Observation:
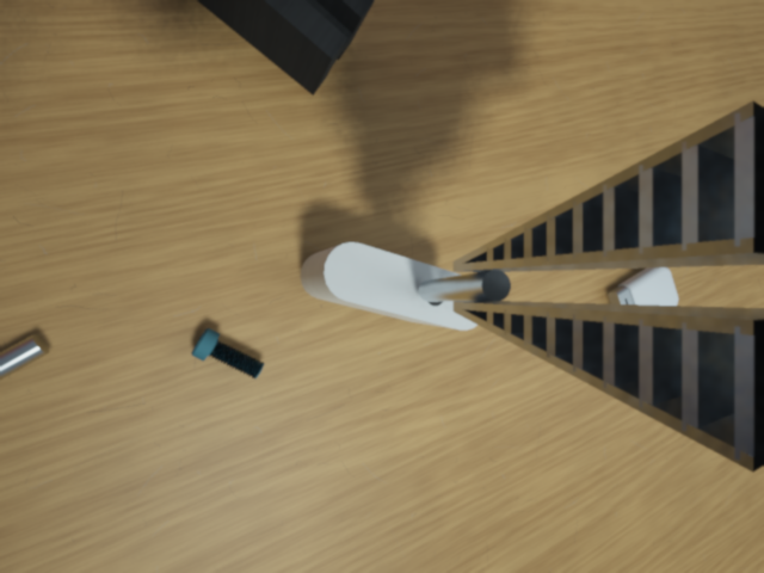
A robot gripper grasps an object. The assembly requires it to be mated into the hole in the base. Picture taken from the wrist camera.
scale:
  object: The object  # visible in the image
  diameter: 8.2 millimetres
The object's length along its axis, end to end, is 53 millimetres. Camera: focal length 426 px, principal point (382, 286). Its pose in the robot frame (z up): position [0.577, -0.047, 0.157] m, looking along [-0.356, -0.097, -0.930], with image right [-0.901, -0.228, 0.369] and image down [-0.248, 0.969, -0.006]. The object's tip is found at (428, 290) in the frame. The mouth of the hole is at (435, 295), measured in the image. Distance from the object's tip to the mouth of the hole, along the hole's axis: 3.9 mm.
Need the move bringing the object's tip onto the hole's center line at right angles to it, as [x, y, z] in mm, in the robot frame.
[-5.2, 0.4, 0.0]

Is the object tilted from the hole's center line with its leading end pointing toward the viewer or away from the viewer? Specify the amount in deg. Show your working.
If it were straight, the object would be seen about 28° from end-on
It's seen about 19° from end-on
Its tail end leans 28 - 19 = 9° toward the viewer, so its leading end points away from the viewer
Answer: 9° away

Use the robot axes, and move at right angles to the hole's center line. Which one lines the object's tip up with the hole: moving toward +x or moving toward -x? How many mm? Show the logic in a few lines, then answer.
Move toward the bottom of the picture ≈ 1.6 mm, along [-0.23, 0.97, 0.00]
Move away from the viewer ≈ 5.0 mm, along [-0.97, -0.23, 0.00]
x: 1.6 × -0.23 + 5.0 × -0.97 = -5.2 mm
Answer: 5.2 mm -x

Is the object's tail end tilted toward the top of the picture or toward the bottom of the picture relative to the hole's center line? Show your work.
Leading end at (428, 290)
50 mm back along its center line: (491, 285)
If it were straight, that would be at (516, 291)
The difference has a component of 5.0 px toward the top of the picture
At about 3.75 px/mm, that's 5.0 / 3.75 = 1.3 mm
Its tail end leans asin(1.3 / 50) = 1° that way, so its leading end points toward the bottom of the picture
Answer: up

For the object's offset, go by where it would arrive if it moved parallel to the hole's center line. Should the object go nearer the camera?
No

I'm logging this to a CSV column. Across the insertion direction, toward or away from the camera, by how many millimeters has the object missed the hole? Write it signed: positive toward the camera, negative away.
5.0

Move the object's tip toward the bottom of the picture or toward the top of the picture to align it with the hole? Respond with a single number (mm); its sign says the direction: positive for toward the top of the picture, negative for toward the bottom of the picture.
-1.6

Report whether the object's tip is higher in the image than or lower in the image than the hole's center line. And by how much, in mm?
1.6 mm higher

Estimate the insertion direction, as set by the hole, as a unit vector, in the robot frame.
[0.00, 0.00, -1.00]

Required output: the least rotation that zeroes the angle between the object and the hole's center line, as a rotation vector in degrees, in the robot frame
[0, -9, 0]
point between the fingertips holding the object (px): (473, 286)
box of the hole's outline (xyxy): [425, 284, 445, 306]
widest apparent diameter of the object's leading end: 22 px
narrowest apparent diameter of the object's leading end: 20 px
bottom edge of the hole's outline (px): (435, 306)
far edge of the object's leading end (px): (439, 291)
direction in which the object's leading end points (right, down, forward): [-0.22, 0.04, 0.97]
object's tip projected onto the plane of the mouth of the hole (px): (424, 290)
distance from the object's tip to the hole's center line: 5.3 mm
